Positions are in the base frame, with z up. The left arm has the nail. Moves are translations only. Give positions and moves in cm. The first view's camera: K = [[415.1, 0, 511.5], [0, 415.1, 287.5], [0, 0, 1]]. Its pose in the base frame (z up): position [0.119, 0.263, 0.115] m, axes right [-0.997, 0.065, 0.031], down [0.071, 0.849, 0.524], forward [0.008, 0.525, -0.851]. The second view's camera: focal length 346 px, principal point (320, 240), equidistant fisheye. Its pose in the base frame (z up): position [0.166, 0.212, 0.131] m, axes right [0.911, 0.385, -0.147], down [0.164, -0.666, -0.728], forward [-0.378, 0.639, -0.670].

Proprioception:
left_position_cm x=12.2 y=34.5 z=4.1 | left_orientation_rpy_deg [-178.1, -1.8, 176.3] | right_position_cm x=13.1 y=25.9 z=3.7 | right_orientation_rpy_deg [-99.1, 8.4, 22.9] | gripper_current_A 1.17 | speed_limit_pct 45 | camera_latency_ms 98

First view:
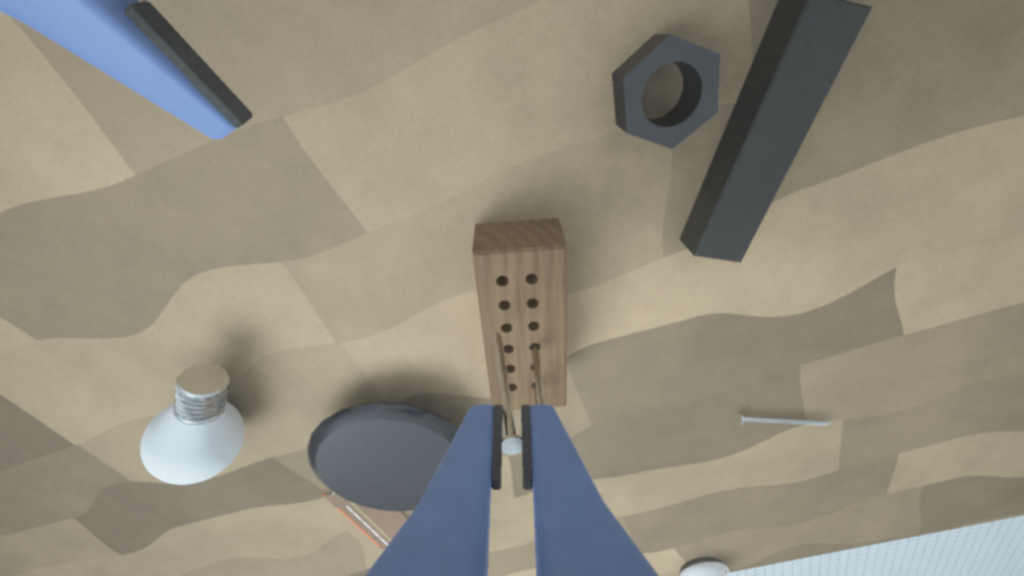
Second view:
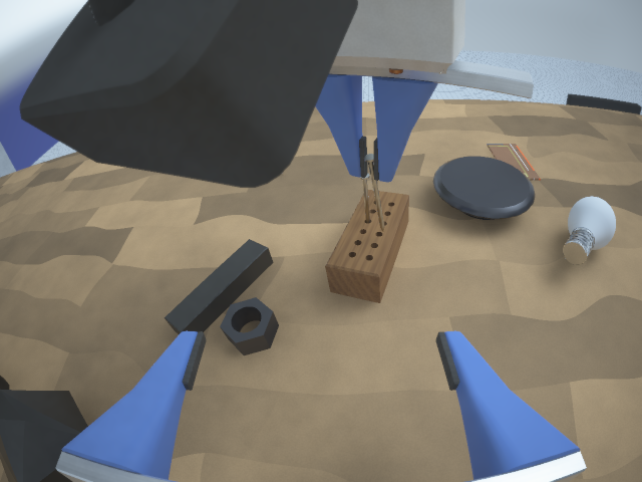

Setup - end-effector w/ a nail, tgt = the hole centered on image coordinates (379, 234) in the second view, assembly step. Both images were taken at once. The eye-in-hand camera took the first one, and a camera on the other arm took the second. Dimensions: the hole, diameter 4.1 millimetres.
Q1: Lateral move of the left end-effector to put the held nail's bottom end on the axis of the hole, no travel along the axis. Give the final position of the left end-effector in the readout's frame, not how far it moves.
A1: x=11.9 y=34.7 z=4.1
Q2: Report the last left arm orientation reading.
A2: [-178.1, -1.8, 176.3]
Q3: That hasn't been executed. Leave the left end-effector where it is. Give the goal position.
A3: x=12.2 y=34.5 z=4.1
